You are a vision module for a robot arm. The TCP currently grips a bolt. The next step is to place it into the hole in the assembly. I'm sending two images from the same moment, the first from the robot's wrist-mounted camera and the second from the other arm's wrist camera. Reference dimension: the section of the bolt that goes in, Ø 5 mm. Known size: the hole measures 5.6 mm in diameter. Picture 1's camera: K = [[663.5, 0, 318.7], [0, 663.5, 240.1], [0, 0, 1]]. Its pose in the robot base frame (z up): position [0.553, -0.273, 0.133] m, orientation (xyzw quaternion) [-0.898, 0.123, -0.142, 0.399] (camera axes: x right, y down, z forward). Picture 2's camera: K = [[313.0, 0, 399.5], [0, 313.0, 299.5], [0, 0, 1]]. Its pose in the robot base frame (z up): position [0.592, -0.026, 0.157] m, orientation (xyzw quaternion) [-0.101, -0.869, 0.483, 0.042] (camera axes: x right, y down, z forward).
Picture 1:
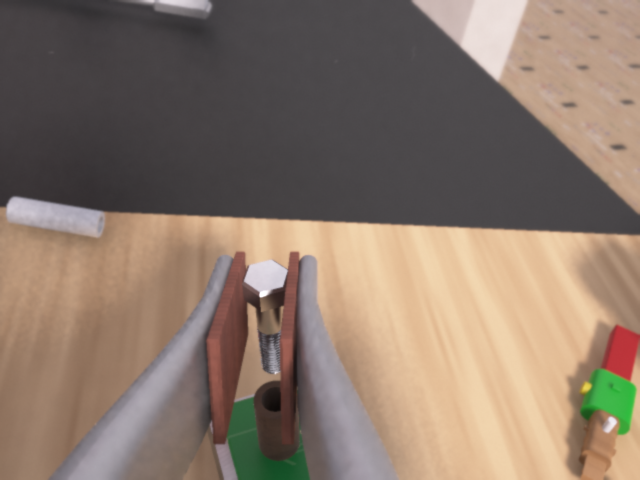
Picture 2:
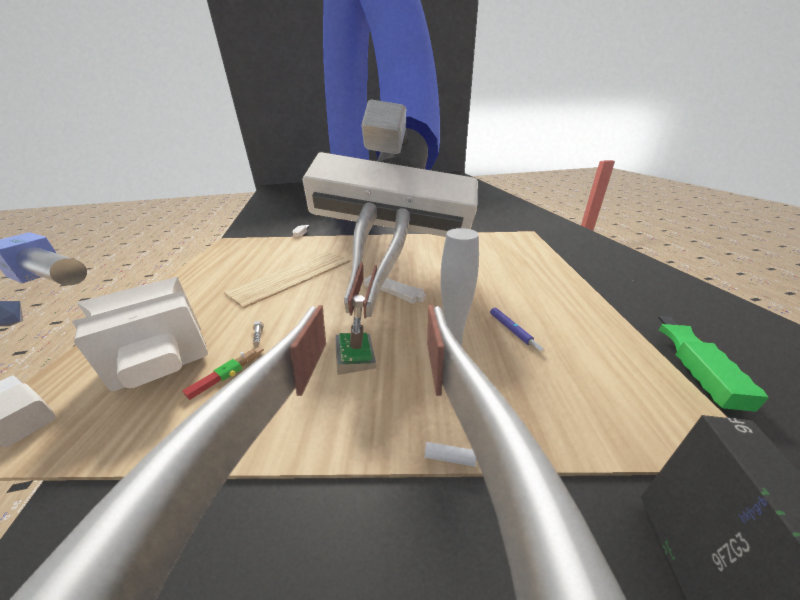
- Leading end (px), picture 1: [273, 364]
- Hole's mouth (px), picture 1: [275, 399]
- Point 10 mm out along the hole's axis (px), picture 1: [273, 368]
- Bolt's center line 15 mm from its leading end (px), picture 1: [269, 316]
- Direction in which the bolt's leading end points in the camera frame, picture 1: [0.00, 0.72, 0.69]
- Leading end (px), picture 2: [356, 331]
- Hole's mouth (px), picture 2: [357, 327]
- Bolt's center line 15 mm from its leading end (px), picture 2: [357, 312]
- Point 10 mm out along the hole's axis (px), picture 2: [358, 315]
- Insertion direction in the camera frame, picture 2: [-0.14, 0.86, 0.49]
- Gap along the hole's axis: 1.4 mm
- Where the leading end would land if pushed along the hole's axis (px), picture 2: [356, 333]
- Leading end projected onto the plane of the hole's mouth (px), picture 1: [273, 368]
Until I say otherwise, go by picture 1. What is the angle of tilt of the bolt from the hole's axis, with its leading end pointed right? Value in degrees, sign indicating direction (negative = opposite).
0
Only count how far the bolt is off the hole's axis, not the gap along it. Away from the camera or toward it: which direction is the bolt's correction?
Toward the camera.
